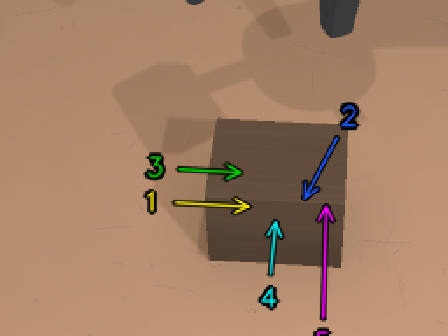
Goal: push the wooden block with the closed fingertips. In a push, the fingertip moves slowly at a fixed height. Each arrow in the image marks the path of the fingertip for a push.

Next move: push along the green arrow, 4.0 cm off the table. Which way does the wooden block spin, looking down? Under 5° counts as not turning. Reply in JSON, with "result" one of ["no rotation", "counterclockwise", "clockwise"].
{"result": "no rotation"}
